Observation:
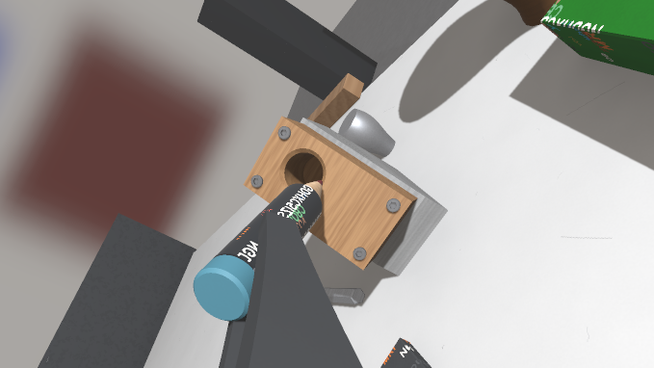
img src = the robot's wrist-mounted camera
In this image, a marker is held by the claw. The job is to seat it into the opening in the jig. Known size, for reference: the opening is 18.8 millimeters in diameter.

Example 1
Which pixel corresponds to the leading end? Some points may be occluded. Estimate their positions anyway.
(320, 182)

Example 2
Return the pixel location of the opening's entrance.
(302, 173)

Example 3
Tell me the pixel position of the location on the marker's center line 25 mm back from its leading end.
(301, 204)

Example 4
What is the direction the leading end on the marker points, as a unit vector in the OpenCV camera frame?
[0.37, -0.47, 0.80]

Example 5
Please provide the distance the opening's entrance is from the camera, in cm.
20.8 cm

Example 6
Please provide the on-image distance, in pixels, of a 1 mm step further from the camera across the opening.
2.1

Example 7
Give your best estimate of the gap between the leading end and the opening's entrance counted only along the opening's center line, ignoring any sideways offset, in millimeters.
6.5 mm

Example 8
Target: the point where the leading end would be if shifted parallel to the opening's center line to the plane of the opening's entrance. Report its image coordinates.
(324, 181)

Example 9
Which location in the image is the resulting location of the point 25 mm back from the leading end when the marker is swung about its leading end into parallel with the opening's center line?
(303, 182)

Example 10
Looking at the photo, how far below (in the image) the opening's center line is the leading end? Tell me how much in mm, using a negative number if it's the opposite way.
3.9

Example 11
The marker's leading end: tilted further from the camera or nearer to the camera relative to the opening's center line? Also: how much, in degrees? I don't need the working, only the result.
nearer, 3 degrees

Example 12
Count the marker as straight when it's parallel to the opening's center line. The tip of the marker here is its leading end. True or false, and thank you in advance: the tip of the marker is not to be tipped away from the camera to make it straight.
False

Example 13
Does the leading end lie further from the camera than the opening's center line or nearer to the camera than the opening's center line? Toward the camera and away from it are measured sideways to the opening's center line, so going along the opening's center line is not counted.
nearer

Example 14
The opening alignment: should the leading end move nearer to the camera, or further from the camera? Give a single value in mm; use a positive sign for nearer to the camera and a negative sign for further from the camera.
-10.6

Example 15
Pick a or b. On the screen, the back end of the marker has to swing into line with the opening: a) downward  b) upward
b

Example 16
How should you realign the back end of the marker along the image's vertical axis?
Tilt it up
